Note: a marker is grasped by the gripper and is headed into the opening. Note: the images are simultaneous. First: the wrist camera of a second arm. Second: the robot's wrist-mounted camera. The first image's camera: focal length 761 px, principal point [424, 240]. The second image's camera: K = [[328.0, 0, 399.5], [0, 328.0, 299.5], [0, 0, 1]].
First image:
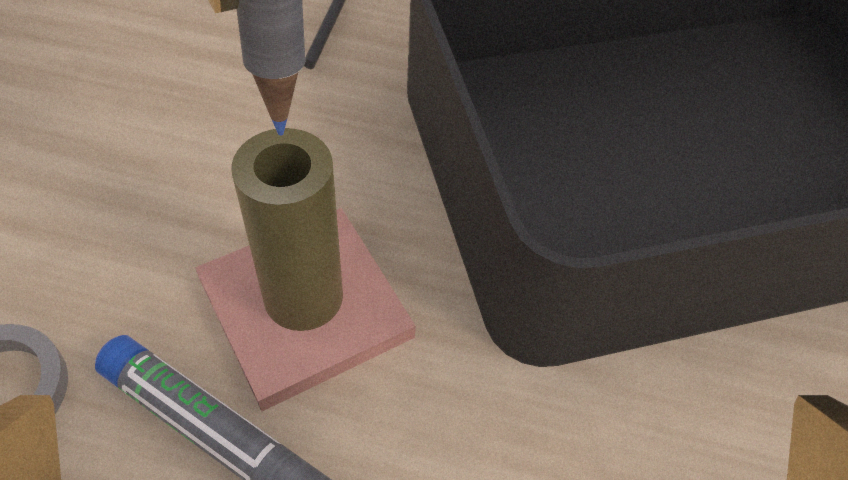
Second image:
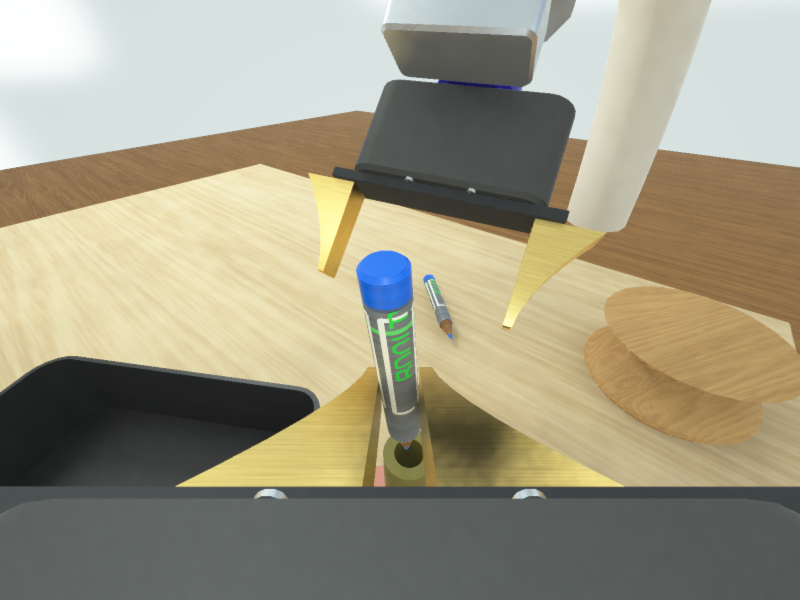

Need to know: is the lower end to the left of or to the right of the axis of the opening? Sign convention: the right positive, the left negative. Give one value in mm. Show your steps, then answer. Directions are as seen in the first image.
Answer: Lower end at [280, 133], opening at [282, 164]
Gap along the axis ≈ 7.2 mm
Pushed straight in, it lands at [284, 156]
Its miss has a component of 3.2 px to the right
Scale that way ≈ 4.81 px/mm
Offset = 3.2 / 4.81 = 0.7 mm
=> 0.7

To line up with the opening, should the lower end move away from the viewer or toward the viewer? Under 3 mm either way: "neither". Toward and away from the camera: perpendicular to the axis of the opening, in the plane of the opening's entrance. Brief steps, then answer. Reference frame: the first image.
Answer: The first image: lower end at [280, 133], opening at [282, 164]
The second image: lower end at [406, 448], opening at [409, 452]
Let g be the gap along the axis, d the offset away from the first image's camera, and s the offset to the right in the first image
s ≈ 0.7 mm
In the first image it looks 6.3 mm out along the axis: 0.66 g + 0.75 d = 6.3
In the second image it looks 1.5 mm out along the axis: 0.46 g - 0.88 d + 0.12 s = 1.5
Solving: g = 7.1 mm, d = 2.1 mm
=> neither

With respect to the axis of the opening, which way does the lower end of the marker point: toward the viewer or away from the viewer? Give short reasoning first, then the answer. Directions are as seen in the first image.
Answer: Lower end at [280, 133]
20 mm back along its center line: [273, 50]
If it were straight, that would be at [269, 57]
The difference has a component of 7.3 px away from the viewer
At about 3.69 px/mm, that's 7.3 / 3.69 = 2.0 mm
Its tail end leans asin(2.0 / 20) = 6° that way, so its lower end points toward the viewer
=> Toward

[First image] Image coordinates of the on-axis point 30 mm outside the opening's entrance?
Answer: [264, 53]

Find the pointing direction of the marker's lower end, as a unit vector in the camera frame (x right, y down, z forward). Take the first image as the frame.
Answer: [-0.07, 0.66, 0.75]

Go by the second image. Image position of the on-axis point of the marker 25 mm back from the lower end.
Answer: [402, 415]

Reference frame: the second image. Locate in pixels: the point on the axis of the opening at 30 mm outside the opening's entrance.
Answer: [410, 408]

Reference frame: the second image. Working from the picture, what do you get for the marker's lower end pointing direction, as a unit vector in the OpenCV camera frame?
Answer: [0.07, 0.74, 0.67]

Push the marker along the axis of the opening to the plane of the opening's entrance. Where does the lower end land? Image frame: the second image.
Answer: [406, 457]
